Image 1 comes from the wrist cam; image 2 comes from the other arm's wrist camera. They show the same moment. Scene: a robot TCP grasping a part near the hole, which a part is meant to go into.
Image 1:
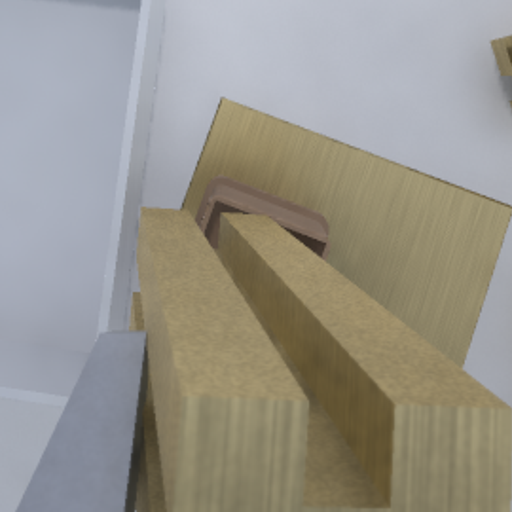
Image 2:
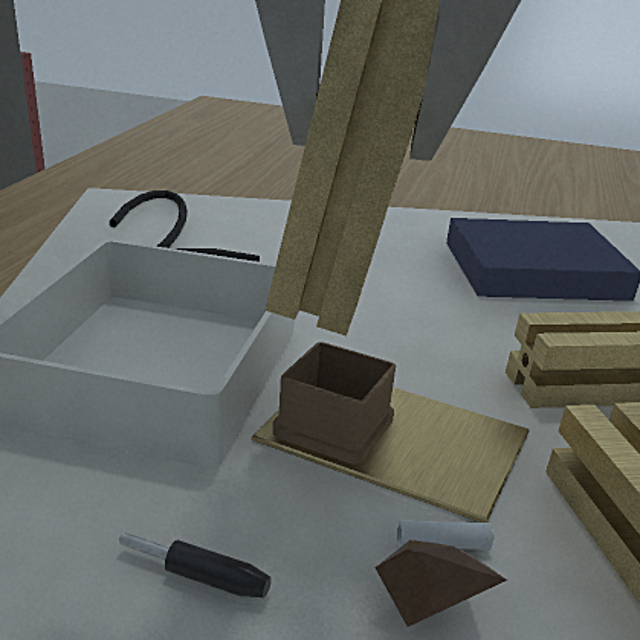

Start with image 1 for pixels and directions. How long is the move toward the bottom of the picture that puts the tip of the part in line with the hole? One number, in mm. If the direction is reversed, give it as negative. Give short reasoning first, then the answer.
Tip at [198, 277], hole at [250, 278]
Gap along the axis ≈ 22.1 mm
Pushed straight in, it lands at [204, 254]
Its miss has a component of 23.0 px toward the top of the picture
Scale that way ≈ 3.95 px/mm
Offset = 23.0 / 3.95 = 5.8 mm
So: +5.8
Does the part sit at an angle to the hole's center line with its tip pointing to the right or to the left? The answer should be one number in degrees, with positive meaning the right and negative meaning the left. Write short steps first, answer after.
Tip at [198, 277]
50 mm back along its center line: [233, 354]
If it were straight, that would be at [178, 361]
The difference has a component of 54.8 px to the right
At about 6.14 px/mm, that's 54.8 / 6.14 = 8.9 mm
Its back end leans asin(8.9 / 50) = 10° that way, so its tip points to the left
So: -10
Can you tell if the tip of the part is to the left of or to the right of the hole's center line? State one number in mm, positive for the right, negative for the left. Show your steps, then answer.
Tip at [198, 277], hole at [250, 278]
Gap along the axis ≈ 22.1 mm
Pushed straight in, it lands at [204, 254]
Its miss has a component of 46.2 px to the left
Scale that way ≈ 3.81 px/mm
Offset = 46.2 / 3.81 = 12.1 mm
So: -12.1
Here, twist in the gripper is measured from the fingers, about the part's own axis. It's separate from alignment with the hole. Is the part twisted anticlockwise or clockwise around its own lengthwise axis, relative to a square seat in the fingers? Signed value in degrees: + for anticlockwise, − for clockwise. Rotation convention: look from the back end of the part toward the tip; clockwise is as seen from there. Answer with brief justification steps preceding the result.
Across its tip, its midline runs from [134, 273] to [262, 281]
Square in the fingers, that would run from [134, 280] to [262, 275]
So it's rolled about 5° clockwise
So: -5
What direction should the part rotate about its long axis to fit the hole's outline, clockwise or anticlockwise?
clockwise
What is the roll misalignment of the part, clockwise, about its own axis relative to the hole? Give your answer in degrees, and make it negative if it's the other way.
-15
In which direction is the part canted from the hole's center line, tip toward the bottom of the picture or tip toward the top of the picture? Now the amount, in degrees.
1 deg down
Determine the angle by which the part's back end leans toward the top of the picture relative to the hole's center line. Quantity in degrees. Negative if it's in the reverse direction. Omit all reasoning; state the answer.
+1
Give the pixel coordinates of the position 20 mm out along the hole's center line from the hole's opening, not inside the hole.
[251, 301]
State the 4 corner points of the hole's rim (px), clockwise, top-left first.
[215, 200], [326, 243], [286, 358], [174, 313]
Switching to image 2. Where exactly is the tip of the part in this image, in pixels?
[313, 306]
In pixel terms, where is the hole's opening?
[339, 370]
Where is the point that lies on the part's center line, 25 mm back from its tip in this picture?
[331, 243]
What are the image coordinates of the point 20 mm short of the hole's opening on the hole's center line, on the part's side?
[344, 322]
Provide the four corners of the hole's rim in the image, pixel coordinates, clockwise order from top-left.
[283, 376], [320, 342], [393, 364], [361, 401]
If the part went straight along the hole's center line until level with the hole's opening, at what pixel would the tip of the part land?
[309, 359]
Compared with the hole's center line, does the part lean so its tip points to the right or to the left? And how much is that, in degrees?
10 deg left
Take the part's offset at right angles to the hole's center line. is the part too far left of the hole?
yes
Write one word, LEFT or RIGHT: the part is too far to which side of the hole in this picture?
LEFT
